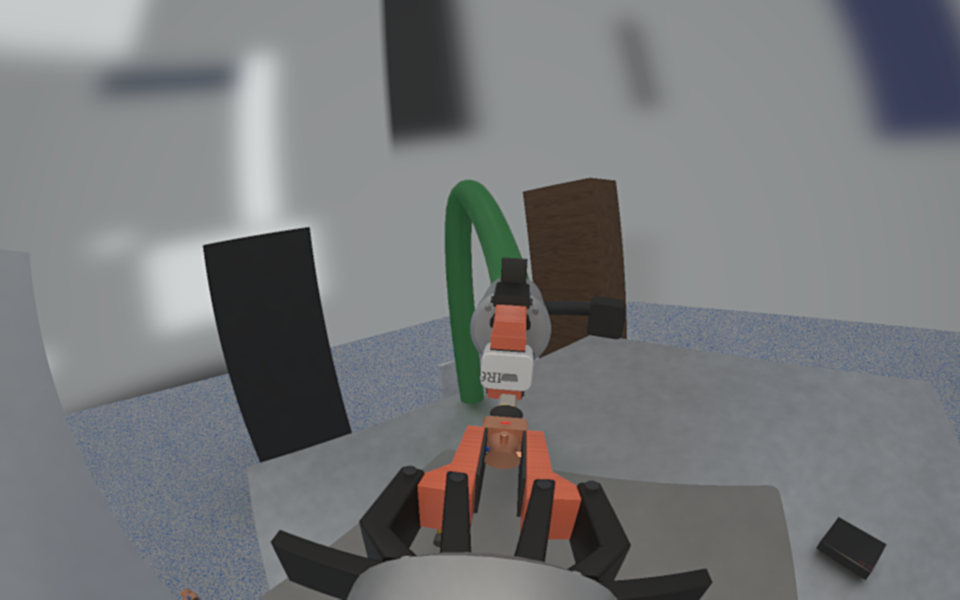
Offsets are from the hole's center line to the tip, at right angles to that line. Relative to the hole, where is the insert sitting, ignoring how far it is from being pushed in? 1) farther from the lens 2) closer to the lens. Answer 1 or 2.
1
